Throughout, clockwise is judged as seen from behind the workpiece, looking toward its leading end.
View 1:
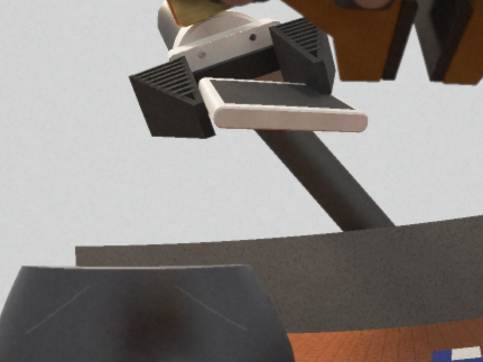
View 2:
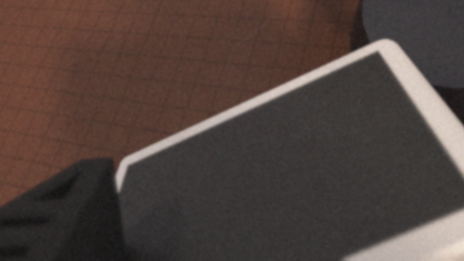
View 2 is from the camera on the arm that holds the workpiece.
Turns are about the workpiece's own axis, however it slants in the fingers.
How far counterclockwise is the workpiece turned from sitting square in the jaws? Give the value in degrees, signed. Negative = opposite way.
+23
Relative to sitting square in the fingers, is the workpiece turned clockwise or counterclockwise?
Counterclockwise
